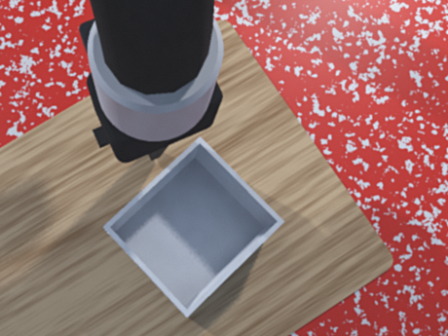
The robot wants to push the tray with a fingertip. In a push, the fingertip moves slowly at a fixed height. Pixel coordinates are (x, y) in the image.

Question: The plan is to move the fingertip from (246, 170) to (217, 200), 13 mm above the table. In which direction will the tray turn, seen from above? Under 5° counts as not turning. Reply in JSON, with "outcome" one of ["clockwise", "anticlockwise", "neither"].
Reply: {"outcome": "neither"}
